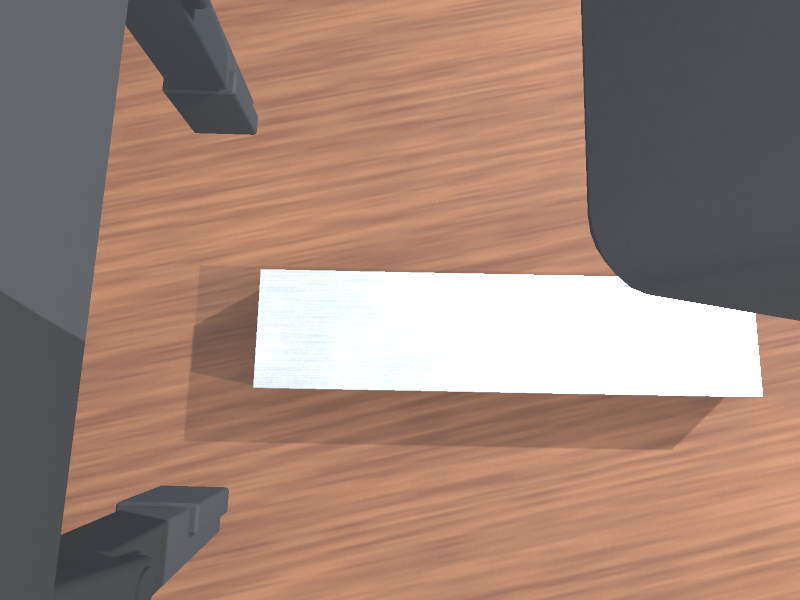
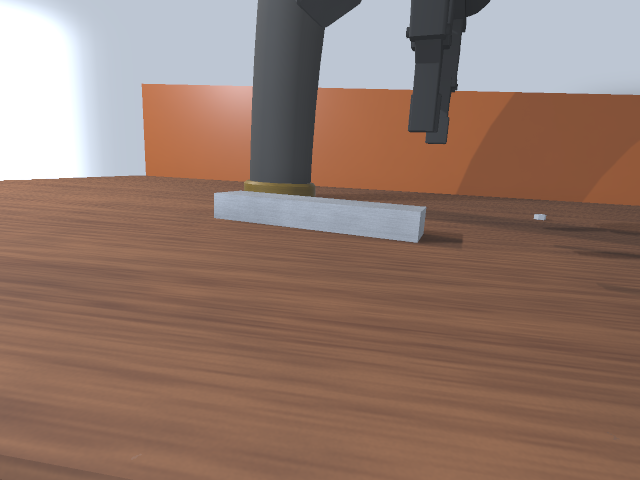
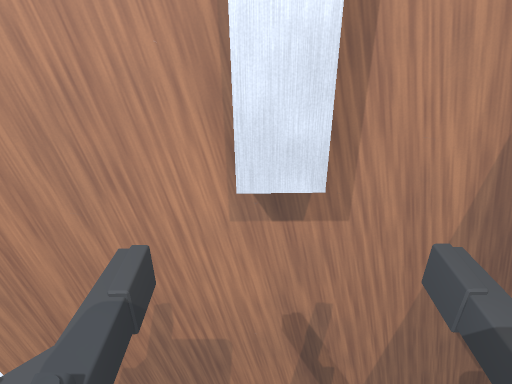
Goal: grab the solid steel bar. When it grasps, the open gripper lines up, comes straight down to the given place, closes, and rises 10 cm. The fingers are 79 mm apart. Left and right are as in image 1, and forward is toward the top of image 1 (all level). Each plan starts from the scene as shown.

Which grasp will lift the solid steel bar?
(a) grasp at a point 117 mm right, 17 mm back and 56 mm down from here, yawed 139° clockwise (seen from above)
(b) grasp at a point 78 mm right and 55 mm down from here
(b)

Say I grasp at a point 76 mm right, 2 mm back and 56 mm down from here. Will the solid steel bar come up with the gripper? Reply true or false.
true

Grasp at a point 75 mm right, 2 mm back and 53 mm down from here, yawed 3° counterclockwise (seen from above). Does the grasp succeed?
Yes

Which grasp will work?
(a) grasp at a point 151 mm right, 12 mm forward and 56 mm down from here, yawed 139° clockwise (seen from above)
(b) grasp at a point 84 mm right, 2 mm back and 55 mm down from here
(b)
